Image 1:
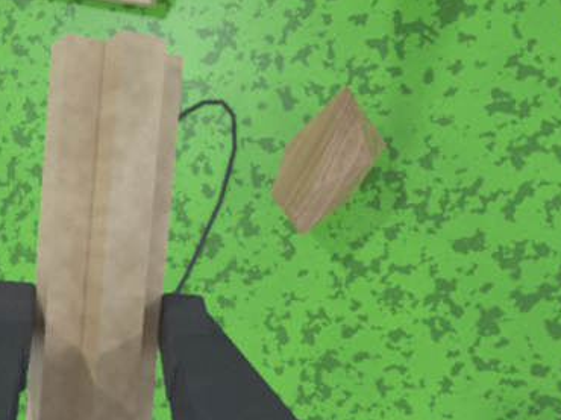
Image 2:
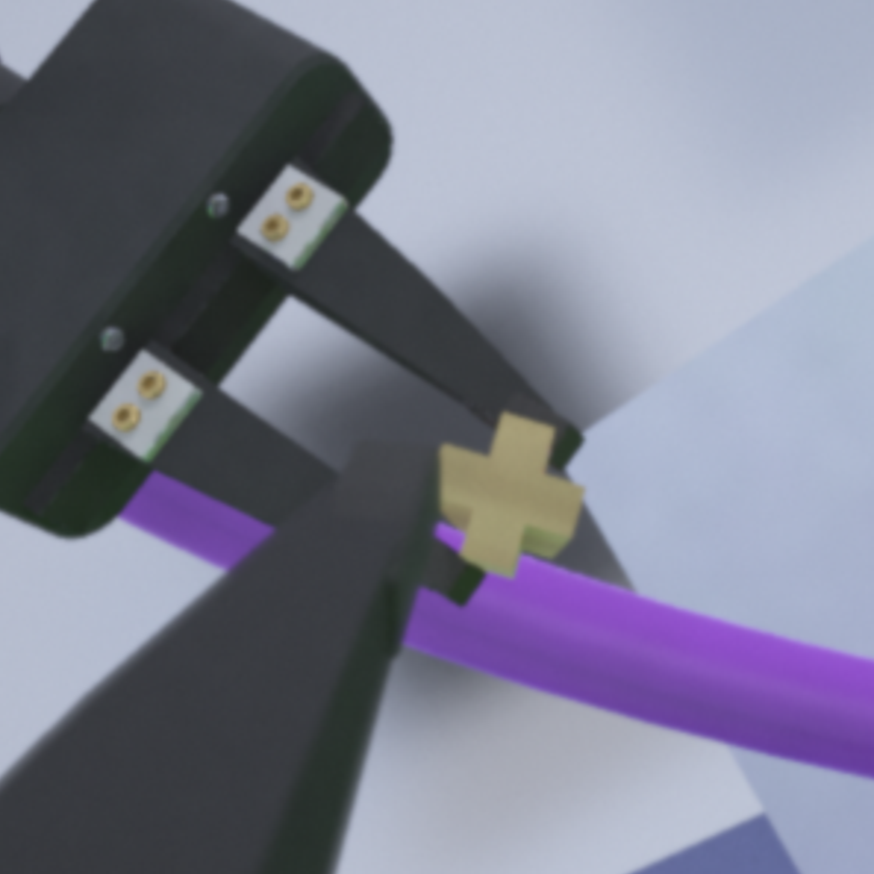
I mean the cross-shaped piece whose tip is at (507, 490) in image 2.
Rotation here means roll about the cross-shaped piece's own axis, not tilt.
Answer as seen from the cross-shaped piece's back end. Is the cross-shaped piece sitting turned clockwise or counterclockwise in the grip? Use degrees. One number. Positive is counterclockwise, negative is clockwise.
-19
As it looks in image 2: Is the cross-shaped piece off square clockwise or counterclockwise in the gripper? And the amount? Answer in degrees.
19° counterclockwise
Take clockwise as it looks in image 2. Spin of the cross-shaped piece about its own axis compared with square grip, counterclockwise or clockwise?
counterclockwise
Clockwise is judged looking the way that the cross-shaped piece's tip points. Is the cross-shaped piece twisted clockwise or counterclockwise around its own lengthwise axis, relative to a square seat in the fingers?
clockwise
